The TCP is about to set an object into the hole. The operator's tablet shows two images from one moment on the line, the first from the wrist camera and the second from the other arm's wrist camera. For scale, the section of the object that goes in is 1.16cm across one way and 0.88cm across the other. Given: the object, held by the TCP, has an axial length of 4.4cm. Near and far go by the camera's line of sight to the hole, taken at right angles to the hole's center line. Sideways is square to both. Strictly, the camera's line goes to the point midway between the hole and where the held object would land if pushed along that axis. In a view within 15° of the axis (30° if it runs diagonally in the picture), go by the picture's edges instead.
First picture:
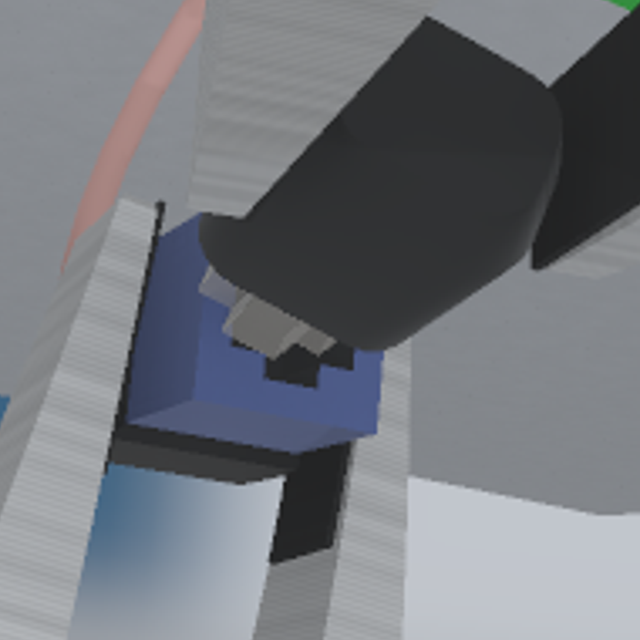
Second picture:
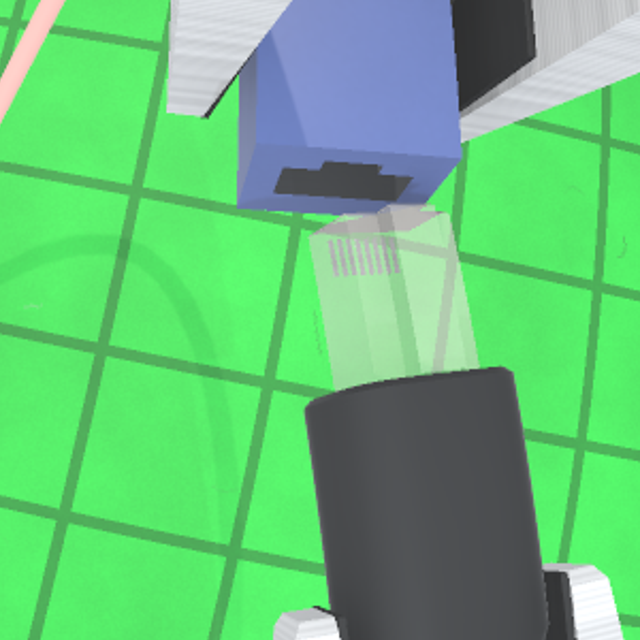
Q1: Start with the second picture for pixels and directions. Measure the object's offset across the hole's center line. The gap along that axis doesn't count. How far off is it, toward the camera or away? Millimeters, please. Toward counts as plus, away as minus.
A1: -2.1 mm

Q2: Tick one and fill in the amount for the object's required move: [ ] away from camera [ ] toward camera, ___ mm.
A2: Toward camera, 2.1 mm

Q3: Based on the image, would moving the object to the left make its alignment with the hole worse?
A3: No

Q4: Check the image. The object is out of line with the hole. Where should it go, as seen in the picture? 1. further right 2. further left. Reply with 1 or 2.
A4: 2

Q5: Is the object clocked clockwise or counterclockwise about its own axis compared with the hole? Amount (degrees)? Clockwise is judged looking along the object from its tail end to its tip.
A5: clockwise, 20°

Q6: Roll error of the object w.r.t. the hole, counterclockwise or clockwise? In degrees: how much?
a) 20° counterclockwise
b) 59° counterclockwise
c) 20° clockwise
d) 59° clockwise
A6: c

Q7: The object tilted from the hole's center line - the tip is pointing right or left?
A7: left

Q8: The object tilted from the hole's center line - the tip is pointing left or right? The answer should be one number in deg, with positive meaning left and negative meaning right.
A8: 11
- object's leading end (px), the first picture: (273, 290)
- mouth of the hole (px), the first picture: (296, 320)
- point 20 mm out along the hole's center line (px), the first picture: (412, 273)
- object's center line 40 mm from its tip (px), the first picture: (430, 132)
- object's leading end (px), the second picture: (378, 222)
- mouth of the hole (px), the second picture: (341, 185)
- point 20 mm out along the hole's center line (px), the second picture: (338, 406)
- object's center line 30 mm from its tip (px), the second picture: (433, 553)
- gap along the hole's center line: 2.9 mm
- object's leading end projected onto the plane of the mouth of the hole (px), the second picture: (378, 192)
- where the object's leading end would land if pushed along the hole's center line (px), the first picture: (259, 296)
